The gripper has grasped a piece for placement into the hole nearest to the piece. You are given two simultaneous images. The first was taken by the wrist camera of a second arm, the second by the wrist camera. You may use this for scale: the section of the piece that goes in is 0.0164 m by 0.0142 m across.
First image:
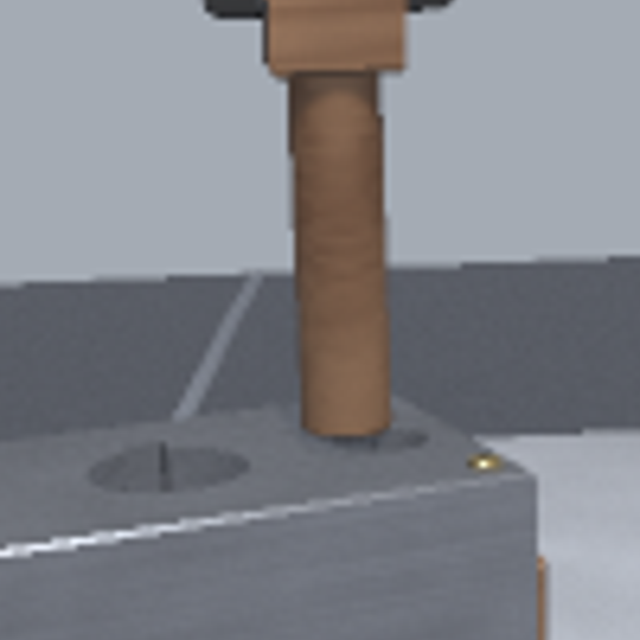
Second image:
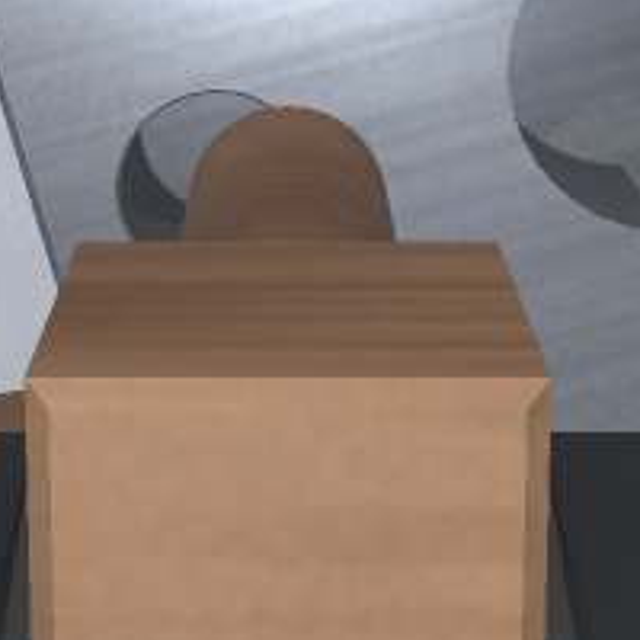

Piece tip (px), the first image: (347, 428)
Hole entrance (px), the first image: (380, 439)
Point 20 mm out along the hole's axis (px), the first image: (376, 314)
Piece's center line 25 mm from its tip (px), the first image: (341, 270)
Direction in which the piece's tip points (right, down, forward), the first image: [0.03, 0.97, 0.24]
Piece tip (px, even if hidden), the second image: (287, 201)
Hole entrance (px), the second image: (217, 191)
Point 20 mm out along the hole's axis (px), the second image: (208, 254)
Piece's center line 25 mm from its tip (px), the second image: (287, 285)
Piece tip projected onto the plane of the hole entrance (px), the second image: (287, 195)
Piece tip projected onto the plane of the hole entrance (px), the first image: (347, 441)

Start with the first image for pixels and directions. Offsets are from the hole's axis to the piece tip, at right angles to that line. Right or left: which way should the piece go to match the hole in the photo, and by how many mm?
Right, 5 mm

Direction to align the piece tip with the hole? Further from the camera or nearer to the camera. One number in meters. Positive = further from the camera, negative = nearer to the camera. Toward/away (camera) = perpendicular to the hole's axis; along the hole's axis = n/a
0.000

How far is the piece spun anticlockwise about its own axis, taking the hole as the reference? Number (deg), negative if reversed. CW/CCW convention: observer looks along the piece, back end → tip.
-15
